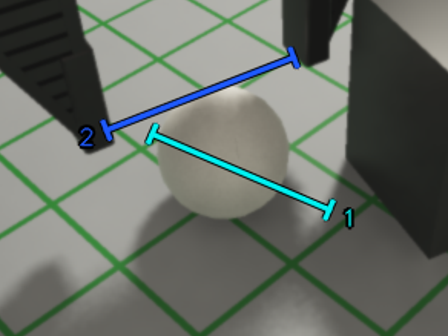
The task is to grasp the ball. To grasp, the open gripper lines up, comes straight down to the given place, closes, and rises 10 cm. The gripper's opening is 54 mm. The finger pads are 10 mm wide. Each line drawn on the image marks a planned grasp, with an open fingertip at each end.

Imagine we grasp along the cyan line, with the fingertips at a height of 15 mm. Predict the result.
It's held firmly, and lifts cleanly.
